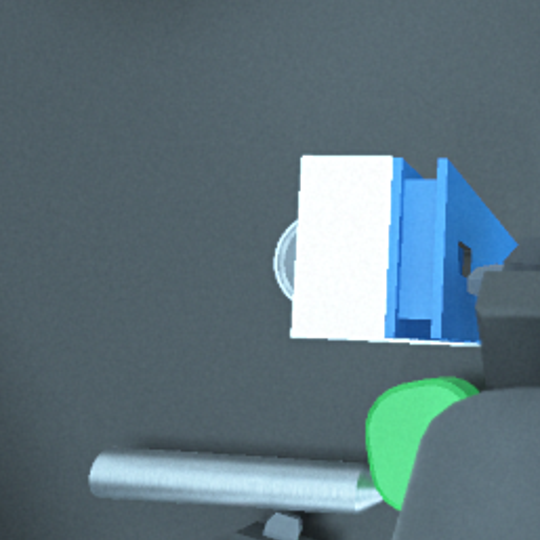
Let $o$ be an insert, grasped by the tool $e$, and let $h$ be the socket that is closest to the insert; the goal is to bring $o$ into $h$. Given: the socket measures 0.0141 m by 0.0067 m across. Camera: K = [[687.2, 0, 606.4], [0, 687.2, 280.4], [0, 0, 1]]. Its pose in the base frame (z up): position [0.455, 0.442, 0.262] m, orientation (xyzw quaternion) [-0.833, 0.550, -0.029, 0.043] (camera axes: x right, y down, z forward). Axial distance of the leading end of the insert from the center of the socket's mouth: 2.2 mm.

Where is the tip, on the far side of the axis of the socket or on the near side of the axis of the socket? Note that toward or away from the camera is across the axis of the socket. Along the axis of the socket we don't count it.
near side

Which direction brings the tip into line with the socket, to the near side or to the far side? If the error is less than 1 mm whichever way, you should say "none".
far side

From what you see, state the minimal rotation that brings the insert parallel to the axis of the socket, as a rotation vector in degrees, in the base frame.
[0, 0, 6]

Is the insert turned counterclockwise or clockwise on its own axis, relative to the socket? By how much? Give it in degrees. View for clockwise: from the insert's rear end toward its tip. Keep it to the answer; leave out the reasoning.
counterclockwise, 20°

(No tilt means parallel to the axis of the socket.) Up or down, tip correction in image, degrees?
Down 6°

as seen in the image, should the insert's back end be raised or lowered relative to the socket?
it should be raised.

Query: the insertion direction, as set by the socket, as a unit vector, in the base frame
[-0.38, 0.92, 0.00]

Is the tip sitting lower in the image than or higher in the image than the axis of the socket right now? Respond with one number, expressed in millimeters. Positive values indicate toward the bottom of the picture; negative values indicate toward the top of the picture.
4.0

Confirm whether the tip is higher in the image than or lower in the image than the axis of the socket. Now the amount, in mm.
lower, 4.0 mm

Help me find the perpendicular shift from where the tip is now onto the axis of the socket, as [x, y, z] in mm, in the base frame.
[4.1, 1.7, -3.1]

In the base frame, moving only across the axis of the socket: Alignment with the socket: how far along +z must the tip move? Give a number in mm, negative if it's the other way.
-3.1

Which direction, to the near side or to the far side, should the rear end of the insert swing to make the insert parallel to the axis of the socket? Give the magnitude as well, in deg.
far side, 1°

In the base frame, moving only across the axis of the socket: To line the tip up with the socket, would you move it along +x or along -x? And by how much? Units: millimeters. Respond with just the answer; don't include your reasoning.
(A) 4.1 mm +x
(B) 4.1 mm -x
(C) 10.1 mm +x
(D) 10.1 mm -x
A

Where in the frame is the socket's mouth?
(465, 260)

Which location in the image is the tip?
(472, 280)

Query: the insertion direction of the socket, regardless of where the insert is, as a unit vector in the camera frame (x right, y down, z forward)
[-1.00, -0.01, 0.00]

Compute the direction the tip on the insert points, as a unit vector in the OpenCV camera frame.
[-0.99, -0.11, 0.01]

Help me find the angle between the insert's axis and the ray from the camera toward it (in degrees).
78°

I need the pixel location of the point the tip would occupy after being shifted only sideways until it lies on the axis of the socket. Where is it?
(475, 261)

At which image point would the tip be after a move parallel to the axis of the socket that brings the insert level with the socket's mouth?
(461, 280)
